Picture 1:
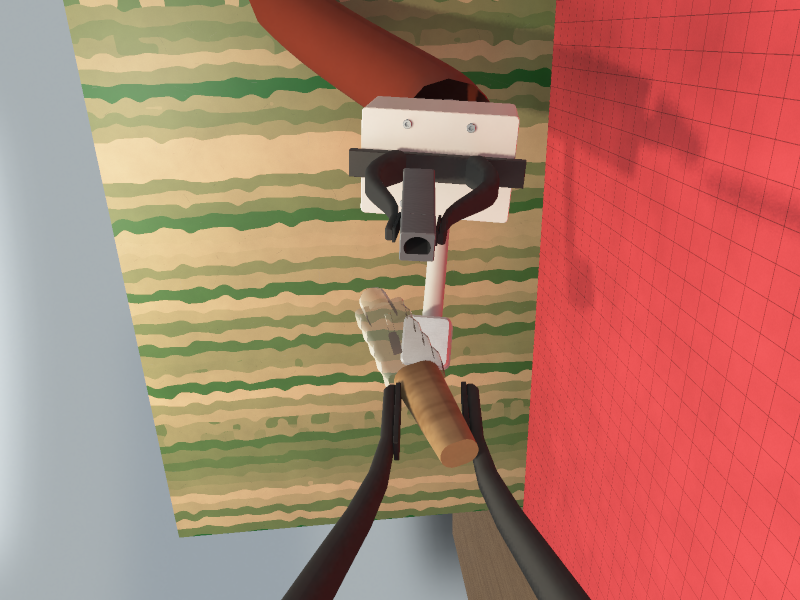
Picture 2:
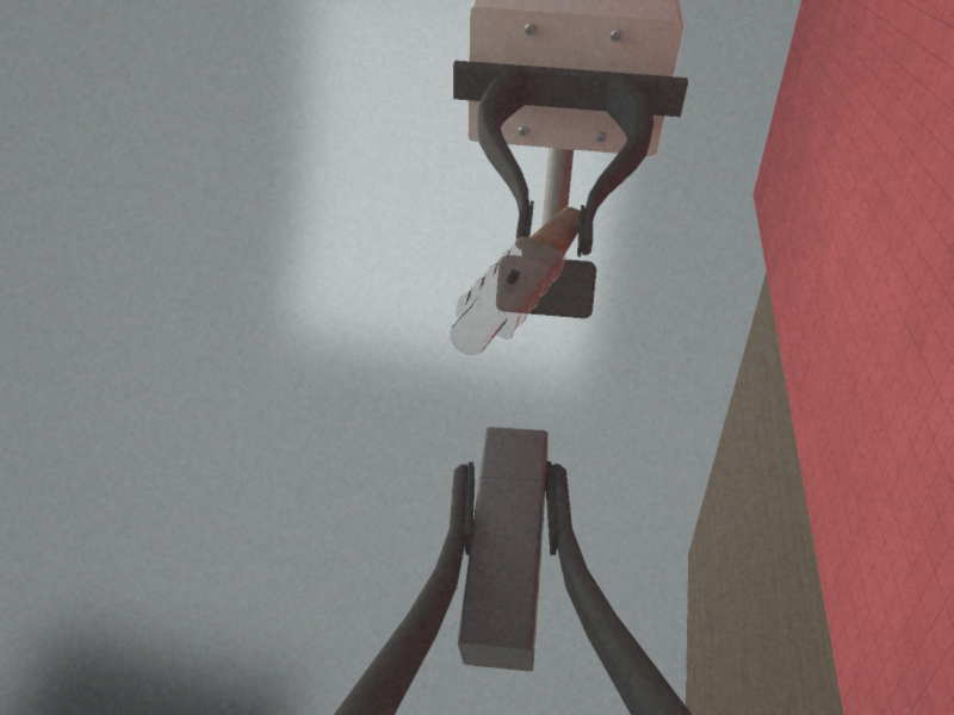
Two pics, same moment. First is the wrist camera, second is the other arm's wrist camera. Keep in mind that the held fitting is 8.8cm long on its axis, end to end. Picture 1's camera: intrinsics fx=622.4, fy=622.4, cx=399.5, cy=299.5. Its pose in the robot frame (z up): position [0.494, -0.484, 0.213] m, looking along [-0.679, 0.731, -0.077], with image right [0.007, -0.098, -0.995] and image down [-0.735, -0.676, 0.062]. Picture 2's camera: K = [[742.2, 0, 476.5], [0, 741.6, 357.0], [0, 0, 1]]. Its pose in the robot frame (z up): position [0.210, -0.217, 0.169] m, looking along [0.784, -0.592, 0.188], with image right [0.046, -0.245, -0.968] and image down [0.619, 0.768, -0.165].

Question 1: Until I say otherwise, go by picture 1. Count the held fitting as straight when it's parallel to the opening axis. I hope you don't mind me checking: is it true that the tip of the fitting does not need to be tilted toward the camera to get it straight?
No
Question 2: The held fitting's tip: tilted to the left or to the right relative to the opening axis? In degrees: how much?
15 degrees left
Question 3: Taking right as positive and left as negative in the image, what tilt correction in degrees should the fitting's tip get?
15°
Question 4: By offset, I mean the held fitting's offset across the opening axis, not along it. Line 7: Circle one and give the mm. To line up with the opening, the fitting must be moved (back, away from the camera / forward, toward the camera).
Forward, toward the camera, 1.3 mm
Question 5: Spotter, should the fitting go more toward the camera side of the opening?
Yes
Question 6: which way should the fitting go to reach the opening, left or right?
right
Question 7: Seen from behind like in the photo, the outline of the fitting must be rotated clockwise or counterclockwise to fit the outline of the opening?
clockwise
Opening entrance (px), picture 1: (417, 247)
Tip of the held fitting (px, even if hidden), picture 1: (373, 299)
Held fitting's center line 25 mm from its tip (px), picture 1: (390, 330)
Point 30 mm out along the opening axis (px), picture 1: (416, 302)
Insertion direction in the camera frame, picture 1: [0.03, -0.68, 0.73]
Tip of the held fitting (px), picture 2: (467, 338)
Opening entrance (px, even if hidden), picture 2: (517, 443)
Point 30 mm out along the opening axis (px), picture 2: (527, 339)
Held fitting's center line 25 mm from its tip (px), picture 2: (504, 295)
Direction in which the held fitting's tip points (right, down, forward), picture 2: [-0.40, 0.48, -0.78]
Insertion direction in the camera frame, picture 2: [-0.12, 0.78, -0.61]
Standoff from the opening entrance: 2.85 cm
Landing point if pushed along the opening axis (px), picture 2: (451, 437)
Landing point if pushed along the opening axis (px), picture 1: (378, 248)
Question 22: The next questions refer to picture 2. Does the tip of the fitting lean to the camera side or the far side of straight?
It leans to the camera side, by 18°.
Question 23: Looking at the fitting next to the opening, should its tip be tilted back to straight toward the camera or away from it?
Its tip should be tilted back away from the camera.
